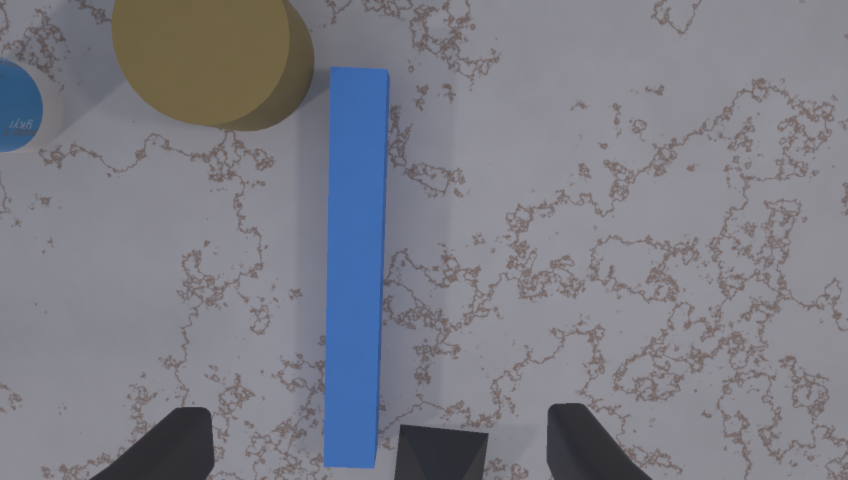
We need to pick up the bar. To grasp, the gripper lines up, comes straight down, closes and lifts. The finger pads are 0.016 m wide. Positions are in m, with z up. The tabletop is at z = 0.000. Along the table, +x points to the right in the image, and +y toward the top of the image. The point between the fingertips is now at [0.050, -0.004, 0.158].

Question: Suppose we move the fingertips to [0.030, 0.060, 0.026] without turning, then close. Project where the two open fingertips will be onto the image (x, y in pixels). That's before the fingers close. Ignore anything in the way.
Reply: [271, 159] and [442, 157]

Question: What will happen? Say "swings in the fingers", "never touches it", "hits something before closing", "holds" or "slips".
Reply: never touches it

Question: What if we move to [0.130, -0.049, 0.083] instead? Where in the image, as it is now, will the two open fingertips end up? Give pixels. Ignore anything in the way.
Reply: [506, 453] and [710, 451]

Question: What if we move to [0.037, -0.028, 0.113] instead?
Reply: [229, 439] and [471, 436]

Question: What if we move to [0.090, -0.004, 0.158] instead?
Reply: [386, 439] and [719, 435]

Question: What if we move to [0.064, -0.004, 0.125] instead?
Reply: [306, 382] and [571, 379]
